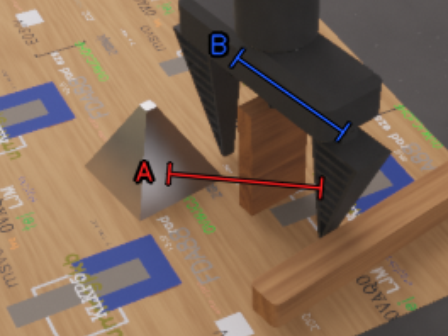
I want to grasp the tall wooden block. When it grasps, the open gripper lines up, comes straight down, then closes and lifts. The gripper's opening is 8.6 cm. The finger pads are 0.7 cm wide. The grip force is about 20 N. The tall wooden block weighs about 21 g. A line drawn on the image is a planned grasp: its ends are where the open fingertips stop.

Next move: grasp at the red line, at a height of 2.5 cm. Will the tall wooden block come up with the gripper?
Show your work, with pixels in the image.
Open fingertips: (169, 173) and (321, 188)
Way in: clear.
The fingers overlap it by 4.9 cm from their tips.
They only catch its edge, so the first finger pushes it aside.
Answer: No
